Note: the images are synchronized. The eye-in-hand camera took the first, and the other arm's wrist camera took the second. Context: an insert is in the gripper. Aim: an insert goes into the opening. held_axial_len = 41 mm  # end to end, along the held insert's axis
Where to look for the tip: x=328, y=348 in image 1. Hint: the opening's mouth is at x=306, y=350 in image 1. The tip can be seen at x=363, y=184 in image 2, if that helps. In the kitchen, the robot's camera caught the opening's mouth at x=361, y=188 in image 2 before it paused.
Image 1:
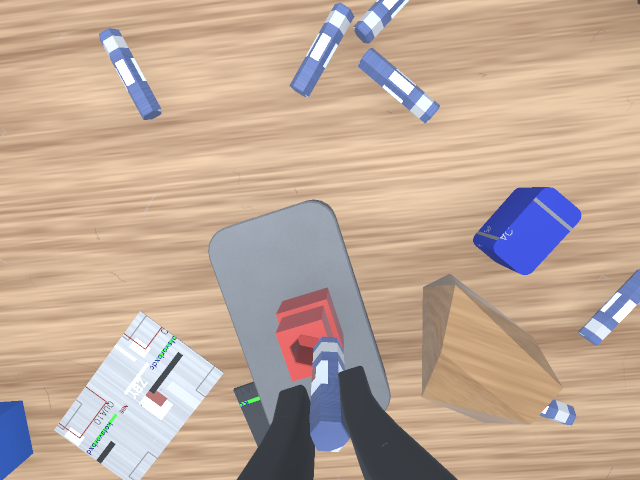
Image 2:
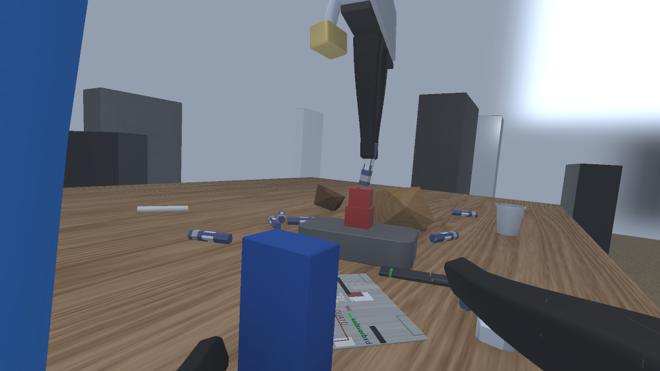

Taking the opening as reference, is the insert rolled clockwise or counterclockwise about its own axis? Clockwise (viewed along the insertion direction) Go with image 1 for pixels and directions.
counterclockwise

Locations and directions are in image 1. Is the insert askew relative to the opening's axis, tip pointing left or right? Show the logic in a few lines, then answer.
Tip at x=328, y=348
30 mm back along its center line: x=329, y=407
If it were straight, that would be at x=325, y=393
The difference has a component of 5.2 px right
At about 3.68 px/mm, that's 5.2 / 3.68 = 1.4 mm
Its tail end leans asin(1.4 / 30) = 3° that way, so its tip points left
So: left

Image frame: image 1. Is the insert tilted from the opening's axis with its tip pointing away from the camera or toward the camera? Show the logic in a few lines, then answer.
If it were straight, the insert would be seen about 23° from end-on
It's seen about 31° from end-on
Its tail end leans 31 - 23 = 8° away from the camera, so its tip points toward the camera
So: toward

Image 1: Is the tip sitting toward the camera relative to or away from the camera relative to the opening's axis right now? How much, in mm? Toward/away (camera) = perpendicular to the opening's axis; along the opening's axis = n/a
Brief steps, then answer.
Image 1: tip at x=328, y=348, opening at x=306, y=350
Image 2: tip at x=363, y=184, opening at x=361, y=188
Let g be the gap along the axis, d the offset away from image 1's camera, and s the offset to the right in image 1
s ≈ 7.4 mm
In image 1 it looks -2.3 mm out along the axis: 0.41 g + 0.91 d - 0.06 s = -2.3
In image 2 it looks 3.9 mm out along the axis: 1.0 g - 0.06 d + 0.08 s = 3.9
Solving: g = 3.1 mm, d = -3.4 mm
So: 3.4 mm toward

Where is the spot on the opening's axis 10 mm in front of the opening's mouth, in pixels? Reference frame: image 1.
x=304, y=363

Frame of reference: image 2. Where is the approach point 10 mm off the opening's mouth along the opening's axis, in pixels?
x=362, y=177

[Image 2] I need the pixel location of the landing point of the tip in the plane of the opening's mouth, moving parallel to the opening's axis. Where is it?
x=363, y=187

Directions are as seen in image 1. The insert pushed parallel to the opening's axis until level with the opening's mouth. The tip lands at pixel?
x=328, y=344
